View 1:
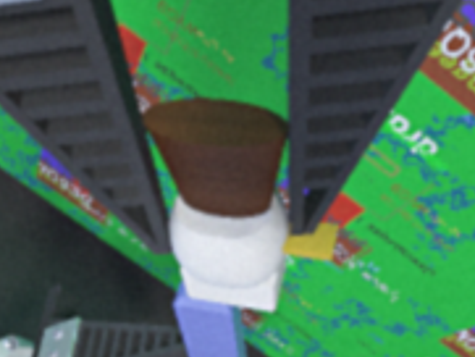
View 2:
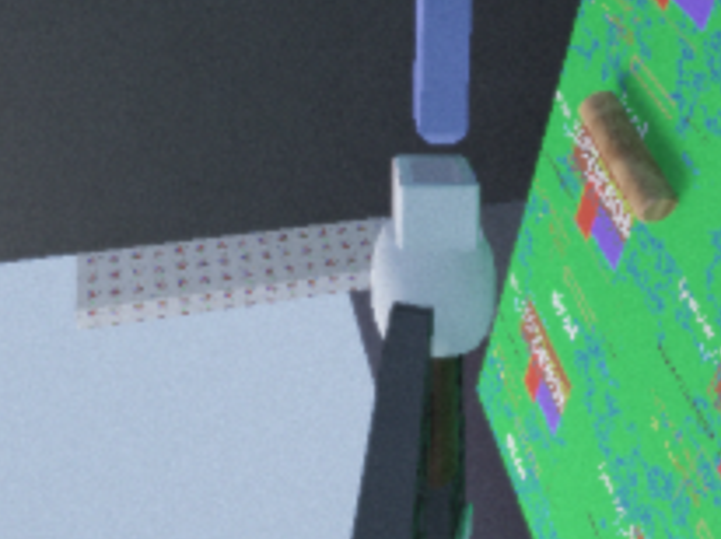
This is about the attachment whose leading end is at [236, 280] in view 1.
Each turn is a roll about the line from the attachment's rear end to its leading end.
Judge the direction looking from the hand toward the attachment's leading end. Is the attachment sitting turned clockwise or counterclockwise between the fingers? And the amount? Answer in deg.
15.9° clockwise

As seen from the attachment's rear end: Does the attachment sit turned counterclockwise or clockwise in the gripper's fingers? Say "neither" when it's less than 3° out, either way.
clockwise
